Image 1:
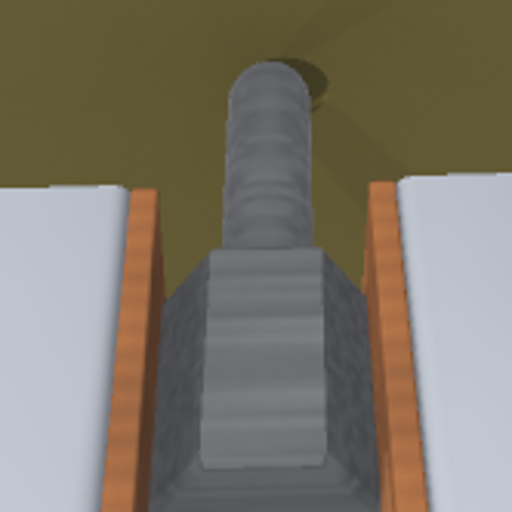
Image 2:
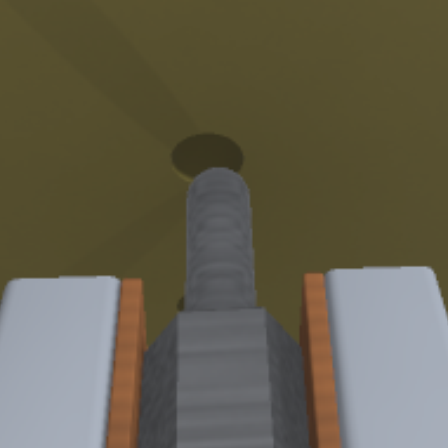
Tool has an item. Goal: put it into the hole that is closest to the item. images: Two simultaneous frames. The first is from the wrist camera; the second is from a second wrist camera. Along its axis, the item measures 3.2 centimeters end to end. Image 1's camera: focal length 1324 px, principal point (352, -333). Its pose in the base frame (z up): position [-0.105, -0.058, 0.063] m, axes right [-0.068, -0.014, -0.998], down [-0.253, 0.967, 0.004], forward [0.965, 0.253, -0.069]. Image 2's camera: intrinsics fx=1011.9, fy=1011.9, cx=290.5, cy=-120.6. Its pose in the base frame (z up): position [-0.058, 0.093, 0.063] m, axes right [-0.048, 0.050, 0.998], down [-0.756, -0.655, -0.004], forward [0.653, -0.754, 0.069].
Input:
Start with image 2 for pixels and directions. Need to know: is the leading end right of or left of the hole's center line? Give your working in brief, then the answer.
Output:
Leading end at (217, 176), hole at (207, 159)
Gap along the axis ≈ 0.2 mm
Pushed straight in, it lands at (217, 174)
Its miss has a component of 10.8 px right
Scale that way ≈ 10.16 px/mm
Offset = 10.8 / 10.16 = 1.1 mm
So: right
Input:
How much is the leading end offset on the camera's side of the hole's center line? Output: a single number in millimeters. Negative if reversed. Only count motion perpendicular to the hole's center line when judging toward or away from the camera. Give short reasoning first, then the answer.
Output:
Image 2: leading end at (217, 176), hole at (207, 159)
Image 1: leading end at (269, 72), hole at (283, 89)
Let g be the gap along the axis, d the offset away from image 2's camera, and s the offset to the right in image 2
s ≈ 1.1 mm
In image 2 it looks 1.6 mm out along the axis: 0.73 g + 0.68 d = 1.6
In image 1 it looks -1.3 mm out along the axis: 0.76 g - 0.65 d - 0.02 s = -1.3
Solving: g = 0.2 mm, d = 2.2 mm
So: -2.2
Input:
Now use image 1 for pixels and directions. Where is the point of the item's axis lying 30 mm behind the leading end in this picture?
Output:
(263, 483)
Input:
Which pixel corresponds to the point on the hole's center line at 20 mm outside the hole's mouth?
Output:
(288, 335)
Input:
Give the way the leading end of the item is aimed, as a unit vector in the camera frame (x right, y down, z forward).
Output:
[-0.04, -0.53, 0.85]
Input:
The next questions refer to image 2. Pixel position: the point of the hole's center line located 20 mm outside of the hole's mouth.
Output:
(204, 346)
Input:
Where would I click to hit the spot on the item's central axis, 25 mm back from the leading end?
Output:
(223, 423)
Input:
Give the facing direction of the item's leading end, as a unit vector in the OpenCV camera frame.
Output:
[-0.08, -0.53, 0.84]
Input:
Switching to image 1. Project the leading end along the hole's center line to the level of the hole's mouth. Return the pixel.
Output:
(269, 70)
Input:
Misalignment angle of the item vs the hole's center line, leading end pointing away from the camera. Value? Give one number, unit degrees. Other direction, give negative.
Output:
0
